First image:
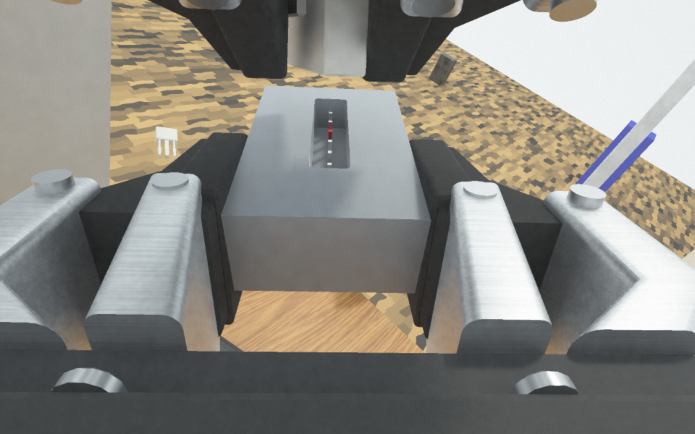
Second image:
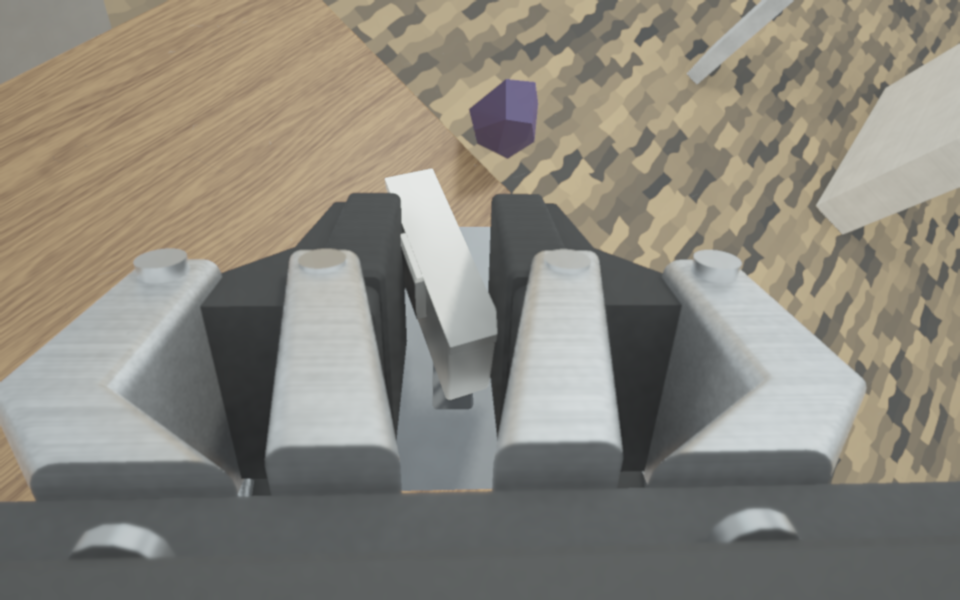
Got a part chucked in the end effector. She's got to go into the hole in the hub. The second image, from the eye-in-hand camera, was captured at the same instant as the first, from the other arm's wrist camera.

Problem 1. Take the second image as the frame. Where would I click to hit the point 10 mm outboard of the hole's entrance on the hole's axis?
x=453, y=313
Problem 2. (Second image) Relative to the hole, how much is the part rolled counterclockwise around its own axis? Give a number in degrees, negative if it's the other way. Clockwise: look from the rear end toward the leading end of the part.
18
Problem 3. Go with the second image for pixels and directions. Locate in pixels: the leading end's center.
x=438, y=317
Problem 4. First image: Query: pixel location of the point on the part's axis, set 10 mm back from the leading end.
x=319, y=4
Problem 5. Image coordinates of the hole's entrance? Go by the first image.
x=330, y=128
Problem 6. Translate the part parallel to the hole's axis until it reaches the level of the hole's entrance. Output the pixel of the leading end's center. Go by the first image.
x=317, y=131
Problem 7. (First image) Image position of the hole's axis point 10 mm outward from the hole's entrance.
x=331, y=78
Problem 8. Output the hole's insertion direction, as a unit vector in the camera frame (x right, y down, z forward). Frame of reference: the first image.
[-0.05, 0.78, 0.62]
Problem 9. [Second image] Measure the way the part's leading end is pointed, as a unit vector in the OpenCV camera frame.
[-0.07, 0.56, 0.83]
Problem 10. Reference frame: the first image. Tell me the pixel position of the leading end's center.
x=317, y=68
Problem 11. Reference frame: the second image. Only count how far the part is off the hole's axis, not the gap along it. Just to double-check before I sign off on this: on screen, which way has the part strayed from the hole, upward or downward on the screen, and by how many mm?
Downward, 1.4 mm
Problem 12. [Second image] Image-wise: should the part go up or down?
Up
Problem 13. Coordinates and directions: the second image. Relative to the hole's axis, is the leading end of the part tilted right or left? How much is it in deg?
0°
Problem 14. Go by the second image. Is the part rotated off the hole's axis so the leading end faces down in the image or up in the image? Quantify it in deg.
down, 16°
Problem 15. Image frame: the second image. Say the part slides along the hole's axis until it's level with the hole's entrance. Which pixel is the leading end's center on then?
x=438, y=336
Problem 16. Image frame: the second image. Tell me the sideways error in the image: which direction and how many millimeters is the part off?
Left, 2.4 mm
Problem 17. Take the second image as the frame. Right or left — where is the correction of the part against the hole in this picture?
Right
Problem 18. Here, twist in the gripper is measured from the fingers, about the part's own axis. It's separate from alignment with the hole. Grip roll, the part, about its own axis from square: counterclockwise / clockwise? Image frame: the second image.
counterclockwise
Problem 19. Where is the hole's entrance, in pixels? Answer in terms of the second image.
x=452, y=329
